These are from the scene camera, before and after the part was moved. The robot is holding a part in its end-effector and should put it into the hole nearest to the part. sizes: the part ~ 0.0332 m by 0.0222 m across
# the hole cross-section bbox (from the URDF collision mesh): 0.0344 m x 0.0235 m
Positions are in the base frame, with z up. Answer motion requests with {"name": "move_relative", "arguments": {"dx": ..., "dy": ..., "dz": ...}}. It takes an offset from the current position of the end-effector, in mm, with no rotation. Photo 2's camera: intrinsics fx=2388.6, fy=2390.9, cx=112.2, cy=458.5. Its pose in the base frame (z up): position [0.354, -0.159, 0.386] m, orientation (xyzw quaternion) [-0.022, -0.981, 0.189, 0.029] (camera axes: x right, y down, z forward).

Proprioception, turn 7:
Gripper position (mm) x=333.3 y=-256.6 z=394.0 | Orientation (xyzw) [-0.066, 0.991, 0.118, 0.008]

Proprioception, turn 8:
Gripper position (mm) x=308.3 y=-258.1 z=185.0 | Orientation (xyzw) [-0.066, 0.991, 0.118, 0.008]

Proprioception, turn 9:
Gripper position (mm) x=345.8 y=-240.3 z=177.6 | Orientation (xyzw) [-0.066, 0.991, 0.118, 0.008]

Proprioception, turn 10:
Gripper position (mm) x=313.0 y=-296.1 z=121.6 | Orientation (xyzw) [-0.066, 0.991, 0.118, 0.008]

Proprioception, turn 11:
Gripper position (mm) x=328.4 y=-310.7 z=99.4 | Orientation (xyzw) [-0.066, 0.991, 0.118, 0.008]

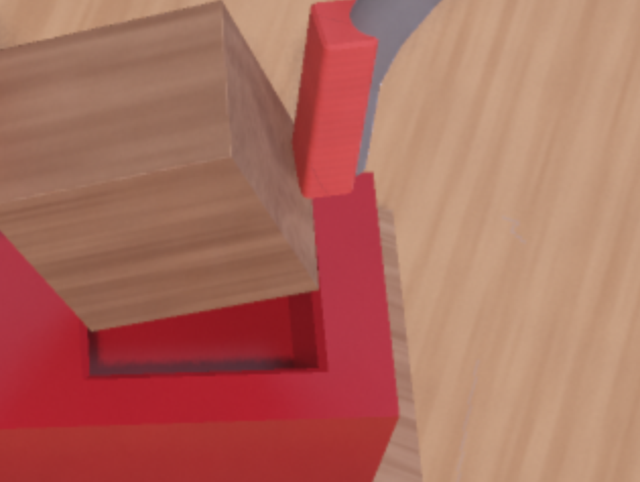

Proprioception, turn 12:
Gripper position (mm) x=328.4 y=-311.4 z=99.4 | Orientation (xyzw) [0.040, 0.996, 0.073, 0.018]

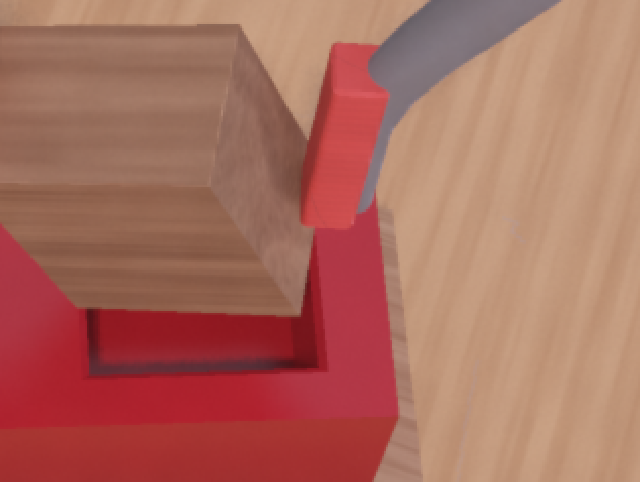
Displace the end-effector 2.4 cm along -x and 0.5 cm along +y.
{"name": "move_relative", "arguments": {"dx": -24.0, "dy": 5.0, "dz": 0.0}}

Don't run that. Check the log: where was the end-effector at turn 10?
x=313.0 y=-296.1 z=121.6
